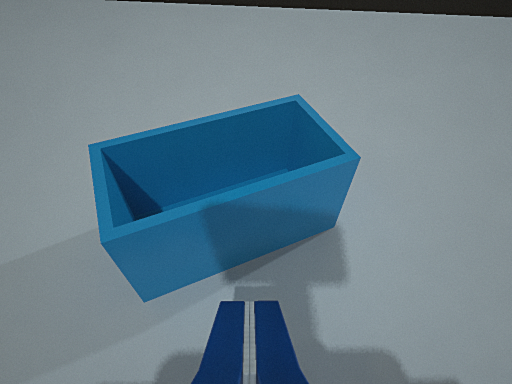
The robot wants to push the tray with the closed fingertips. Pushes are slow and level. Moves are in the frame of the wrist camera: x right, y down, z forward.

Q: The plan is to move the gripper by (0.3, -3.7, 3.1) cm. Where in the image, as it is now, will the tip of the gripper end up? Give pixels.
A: (257, 206)

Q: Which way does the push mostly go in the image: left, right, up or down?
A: up

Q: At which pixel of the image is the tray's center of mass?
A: (227, 196)

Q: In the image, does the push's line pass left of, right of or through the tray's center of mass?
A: Right of it

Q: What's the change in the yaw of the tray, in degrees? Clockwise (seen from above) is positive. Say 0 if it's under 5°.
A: -10
